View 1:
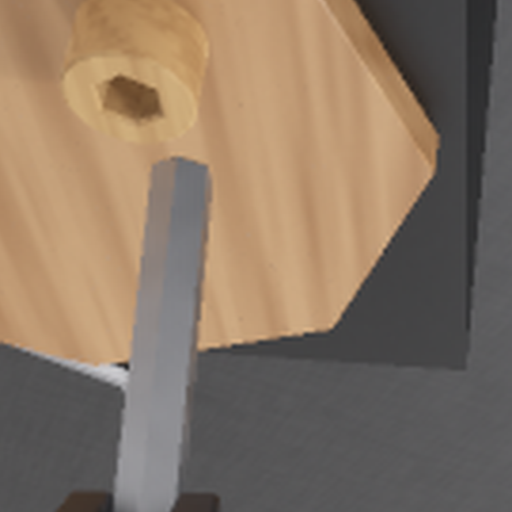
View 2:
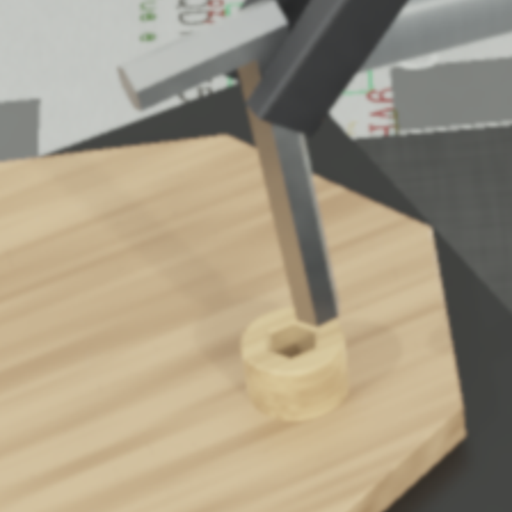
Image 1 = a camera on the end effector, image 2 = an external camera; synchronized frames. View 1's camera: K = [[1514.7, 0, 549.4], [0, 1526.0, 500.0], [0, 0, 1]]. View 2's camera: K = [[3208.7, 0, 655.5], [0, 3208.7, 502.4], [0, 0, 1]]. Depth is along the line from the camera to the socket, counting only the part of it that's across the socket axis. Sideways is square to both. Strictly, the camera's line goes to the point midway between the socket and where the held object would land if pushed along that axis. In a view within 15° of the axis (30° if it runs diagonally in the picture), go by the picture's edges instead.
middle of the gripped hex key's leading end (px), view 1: (183, 170)
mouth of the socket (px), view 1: (128, 101)
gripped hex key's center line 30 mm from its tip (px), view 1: (157, 415)
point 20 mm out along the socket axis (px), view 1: (97, 243)
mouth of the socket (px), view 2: (292, 338)
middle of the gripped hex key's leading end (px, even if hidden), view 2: (318, 312)
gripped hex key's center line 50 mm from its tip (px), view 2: (261, 57)
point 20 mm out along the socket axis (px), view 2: (277, 236)
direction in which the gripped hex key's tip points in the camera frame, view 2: [0.08, 0.65, 0.76]
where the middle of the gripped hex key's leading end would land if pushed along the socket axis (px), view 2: (325, 365)
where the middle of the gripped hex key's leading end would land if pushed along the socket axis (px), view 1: (197, 98)
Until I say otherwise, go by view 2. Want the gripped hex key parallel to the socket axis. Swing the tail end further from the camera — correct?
yes
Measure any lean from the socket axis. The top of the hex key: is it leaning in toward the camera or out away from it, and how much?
In toward the camera, 4.6 degrees
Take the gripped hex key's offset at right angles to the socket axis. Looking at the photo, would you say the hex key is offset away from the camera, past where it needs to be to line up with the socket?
No
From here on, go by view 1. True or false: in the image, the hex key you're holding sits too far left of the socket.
False
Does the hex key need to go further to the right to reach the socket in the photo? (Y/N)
N
